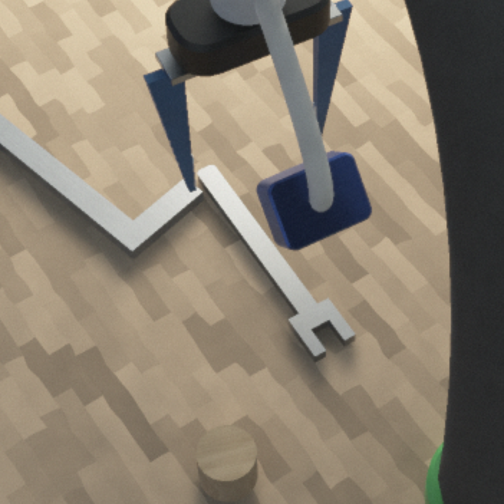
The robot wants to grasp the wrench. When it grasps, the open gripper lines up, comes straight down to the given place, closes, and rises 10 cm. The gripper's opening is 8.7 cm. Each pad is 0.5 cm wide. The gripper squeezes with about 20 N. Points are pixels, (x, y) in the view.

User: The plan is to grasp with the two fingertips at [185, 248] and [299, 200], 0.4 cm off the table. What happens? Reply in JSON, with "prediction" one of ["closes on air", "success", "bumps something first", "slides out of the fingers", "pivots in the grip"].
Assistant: {"prediction": "success"}
